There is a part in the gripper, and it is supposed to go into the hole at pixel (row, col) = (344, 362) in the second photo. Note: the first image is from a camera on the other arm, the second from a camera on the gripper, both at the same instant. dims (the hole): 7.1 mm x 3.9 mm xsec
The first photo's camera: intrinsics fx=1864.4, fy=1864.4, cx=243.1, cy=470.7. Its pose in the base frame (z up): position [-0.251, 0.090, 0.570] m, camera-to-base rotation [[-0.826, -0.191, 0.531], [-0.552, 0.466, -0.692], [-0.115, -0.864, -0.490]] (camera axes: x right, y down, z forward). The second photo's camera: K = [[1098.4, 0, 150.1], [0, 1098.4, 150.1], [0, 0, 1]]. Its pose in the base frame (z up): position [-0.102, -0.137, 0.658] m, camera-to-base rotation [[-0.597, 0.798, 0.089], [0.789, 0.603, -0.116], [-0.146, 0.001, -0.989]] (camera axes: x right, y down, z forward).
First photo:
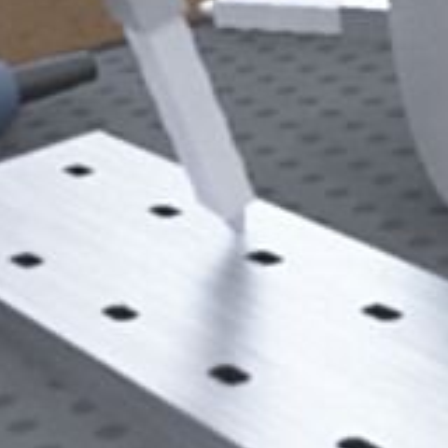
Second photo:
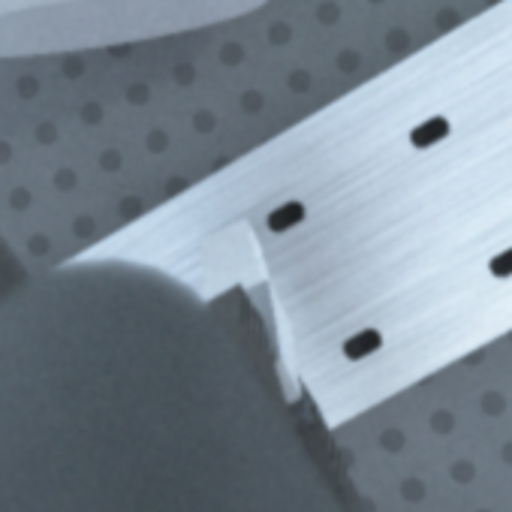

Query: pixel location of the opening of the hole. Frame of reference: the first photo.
[120, 312]
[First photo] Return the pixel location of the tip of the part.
[239, 233]
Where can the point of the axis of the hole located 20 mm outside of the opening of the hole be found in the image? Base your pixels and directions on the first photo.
[100, 190]
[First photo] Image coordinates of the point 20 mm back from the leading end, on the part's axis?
[197, 130]
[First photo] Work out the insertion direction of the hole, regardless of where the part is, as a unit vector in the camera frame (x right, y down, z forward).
[0.11, 0.86, 0.49]
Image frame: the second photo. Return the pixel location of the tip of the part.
[227, 234]
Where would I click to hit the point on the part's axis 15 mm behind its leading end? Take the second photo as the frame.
[232, 261]
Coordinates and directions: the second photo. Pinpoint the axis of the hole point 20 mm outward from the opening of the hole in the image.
[368, 365]
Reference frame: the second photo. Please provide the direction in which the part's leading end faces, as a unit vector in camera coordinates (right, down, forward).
[0.00, -0.23, 0.97]
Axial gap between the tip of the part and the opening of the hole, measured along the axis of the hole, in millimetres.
0.4 mm
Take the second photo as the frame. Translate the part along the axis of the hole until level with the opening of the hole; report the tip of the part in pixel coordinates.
[227, 234]
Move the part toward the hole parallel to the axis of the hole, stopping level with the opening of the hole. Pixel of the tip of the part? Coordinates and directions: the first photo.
[239, 235]
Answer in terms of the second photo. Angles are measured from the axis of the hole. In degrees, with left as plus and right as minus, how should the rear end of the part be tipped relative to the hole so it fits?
+8°
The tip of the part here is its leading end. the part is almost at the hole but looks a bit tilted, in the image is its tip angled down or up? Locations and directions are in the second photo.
its tip is angled up.
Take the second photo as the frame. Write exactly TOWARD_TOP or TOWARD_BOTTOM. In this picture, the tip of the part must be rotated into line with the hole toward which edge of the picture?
TOWARD_BOTTOM
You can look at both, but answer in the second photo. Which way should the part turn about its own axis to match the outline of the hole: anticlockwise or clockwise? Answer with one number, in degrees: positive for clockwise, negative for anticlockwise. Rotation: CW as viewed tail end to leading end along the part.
-6
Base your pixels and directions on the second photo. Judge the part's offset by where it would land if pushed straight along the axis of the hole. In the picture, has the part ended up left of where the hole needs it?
Yes
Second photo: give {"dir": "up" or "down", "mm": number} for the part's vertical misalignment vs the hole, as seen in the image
{"dir": "up", "mm": 19.8}
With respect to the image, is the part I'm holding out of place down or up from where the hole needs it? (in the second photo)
up
